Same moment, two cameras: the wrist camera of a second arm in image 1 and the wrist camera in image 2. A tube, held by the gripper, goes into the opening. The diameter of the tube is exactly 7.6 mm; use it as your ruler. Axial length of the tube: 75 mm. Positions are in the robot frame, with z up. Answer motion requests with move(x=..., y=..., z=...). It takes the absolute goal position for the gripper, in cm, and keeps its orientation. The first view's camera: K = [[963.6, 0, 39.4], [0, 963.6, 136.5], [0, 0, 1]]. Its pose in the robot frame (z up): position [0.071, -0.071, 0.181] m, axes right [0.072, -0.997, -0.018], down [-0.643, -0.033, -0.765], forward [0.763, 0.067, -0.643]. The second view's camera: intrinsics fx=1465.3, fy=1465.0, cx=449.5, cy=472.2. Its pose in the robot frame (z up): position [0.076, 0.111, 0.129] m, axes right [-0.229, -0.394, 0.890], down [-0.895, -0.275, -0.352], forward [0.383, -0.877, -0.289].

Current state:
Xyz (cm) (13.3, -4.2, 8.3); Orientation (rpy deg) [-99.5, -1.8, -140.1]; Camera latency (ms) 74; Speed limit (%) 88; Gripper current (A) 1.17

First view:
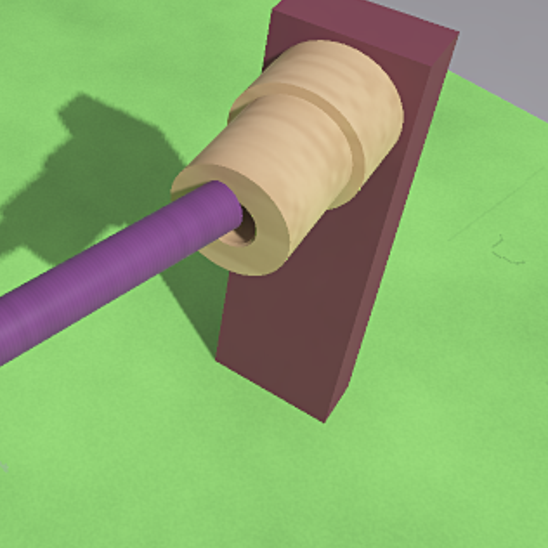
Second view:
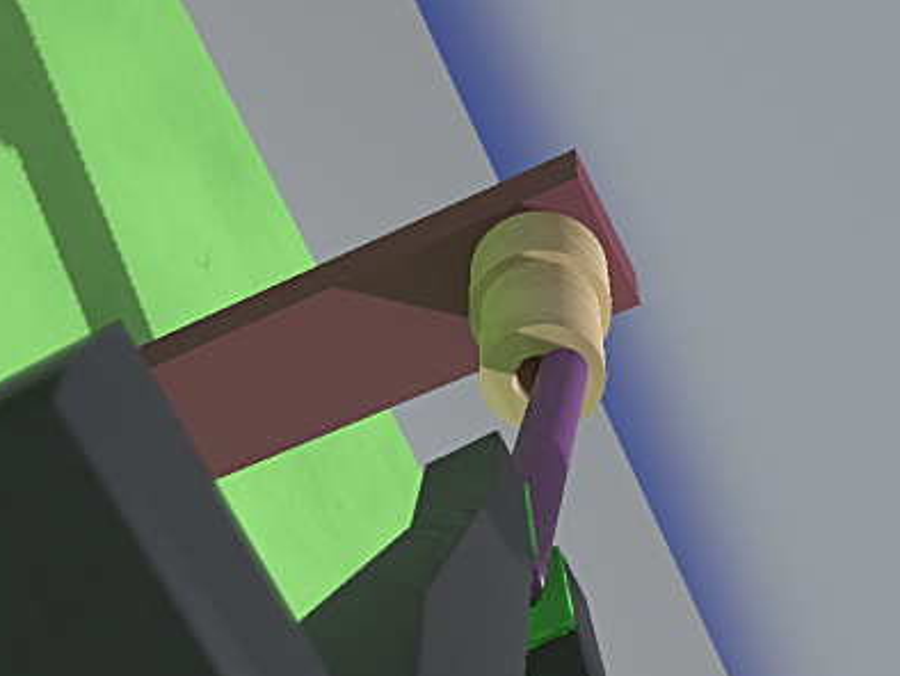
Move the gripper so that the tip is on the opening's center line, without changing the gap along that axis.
move(x=13.3, y=-4.2, z=7.9)
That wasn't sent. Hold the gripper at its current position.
move(x=13.3, y=-4.2, z=8.3)
